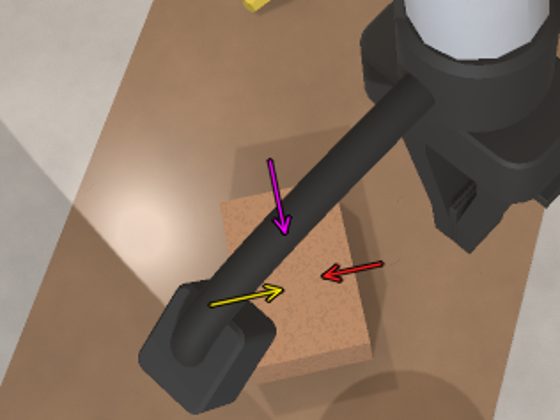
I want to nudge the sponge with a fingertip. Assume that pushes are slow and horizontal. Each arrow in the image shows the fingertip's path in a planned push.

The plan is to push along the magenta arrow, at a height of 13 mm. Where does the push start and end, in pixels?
From [270, 160] to [284, 232]

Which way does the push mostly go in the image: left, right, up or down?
down

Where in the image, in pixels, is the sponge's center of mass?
[295, 280]

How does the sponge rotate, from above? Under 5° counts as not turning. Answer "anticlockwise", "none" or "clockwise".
none
